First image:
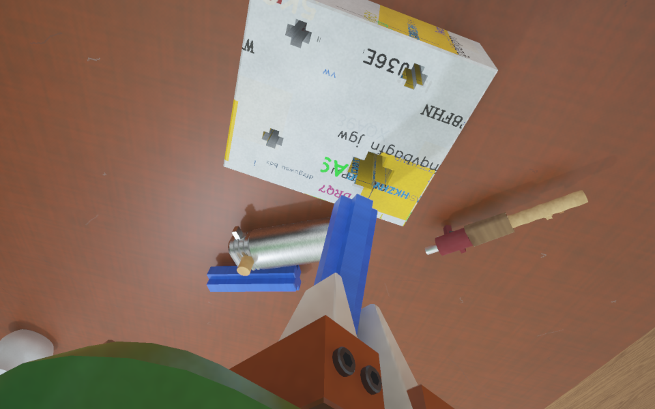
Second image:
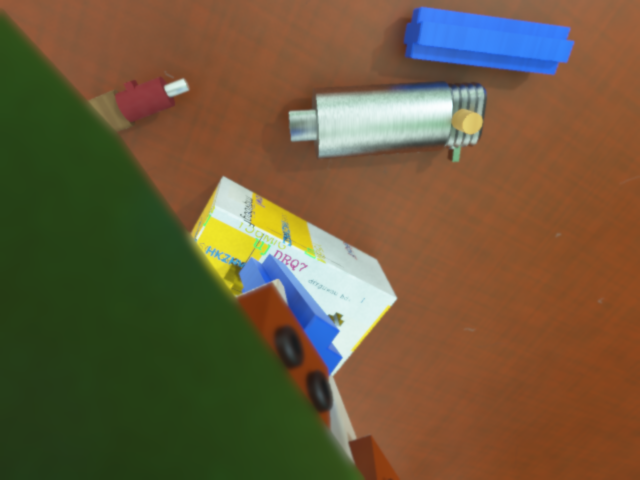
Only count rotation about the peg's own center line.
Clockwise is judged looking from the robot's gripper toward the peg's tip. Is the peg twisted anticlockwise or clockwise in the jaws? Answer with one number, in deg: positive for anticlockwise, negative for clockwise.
22
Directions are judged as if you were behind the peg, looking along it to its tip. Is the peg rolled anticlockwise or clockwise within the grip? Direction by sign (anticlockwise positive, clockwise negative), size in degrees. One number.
22
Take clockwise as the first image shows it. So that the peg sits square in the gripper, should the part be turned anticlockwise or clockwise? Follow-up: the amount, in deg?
clockwise, 22 deg
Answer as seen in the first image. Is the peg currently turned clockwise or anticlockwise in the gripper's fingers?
anticlockwise
